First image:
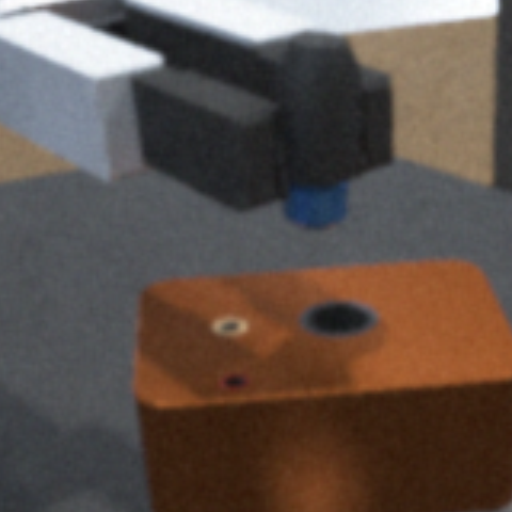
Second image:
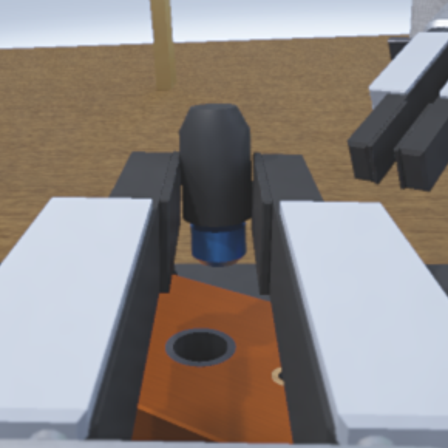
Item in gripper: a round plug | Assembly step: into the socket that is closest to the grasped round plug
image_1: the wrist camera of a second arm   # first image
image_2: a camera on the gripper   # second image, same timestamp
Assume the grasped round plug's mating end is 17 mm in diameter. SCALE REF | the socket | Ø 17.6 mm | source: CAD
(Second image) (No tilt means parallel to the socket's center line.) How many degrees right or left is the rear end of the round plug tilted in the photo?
2° left.

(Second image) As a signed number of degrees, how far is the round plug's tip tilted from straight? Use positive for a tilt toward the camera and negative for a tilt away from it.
+3°

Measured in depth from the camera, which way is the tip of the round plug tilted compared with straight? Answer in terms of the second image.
Toward the camera

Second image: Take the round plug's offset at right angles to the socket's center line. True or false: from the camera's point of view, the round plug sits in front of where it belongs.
True
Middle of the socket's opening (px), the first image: (338, 318)
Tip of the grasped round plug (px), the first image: (314, 221)
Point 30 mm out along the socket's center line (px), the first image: (335, 218)
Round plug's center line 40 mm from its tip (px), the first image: (318, 69)
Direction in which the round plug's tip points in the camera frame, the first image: [-0.05, 0.81, 0.58]
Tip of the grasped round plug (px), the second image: (219, 259)
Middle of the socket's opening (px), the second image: (200, 346)
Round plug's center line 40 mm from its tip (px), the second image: (214, 130)
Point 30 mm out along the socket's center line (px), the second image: (200, 257)
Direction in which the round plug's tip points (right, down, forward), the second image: [0.04, 0.99, 0.16]
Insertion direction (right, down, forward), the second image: [0.00, 0.98, 0.20]
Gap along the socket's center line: 30.1 mm
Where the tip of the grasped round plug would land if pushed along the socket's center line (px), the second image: (218, 349)
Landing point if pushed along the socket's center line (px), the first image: (318, 322)
